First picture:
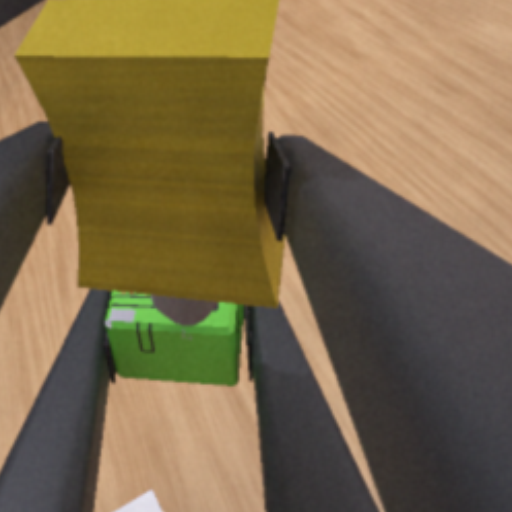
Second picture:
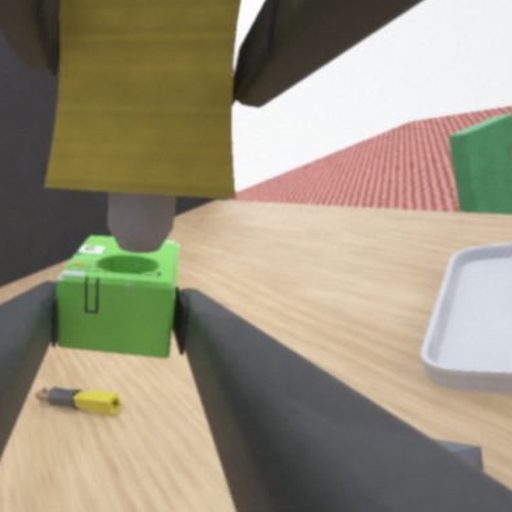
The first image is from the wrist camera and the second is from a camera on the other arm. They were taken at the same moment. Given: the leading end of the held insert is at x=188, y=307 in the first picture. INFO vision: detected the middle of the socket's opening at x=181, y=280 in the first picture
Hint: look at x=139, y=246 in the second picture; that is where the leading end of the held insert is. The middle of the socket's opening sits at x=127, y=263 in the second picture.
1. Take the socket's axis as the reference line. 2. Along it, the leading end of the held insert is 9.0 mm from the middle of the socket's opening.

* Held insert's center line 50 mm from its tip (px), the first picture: x=161, y=121
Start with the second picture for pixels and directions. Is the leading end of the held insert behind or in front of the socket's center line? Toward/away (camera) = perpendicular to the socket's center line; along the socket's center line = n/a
In front
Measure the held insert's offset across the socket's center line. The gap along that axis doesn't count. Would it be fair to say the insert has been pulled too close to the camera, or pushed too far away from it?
pulled
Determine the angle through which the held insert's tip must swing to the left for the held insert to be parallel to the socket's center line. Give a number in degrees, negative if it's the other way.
-0.2
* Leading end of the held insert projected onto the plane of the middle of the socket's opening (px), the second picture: x=137, y=283
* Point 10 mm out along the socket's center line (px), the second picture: x=129, y=226
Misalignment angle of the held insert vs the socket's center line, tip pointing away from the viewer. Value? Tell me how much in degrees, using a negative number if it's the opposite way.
1.9
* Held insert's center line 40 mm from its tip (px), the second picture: x=149, y=53
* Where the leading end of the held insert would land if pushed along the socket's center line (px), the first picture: x=192, y=334
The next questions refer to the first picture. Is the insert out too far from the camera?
No
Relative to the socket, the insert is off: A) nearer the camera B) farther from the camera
A
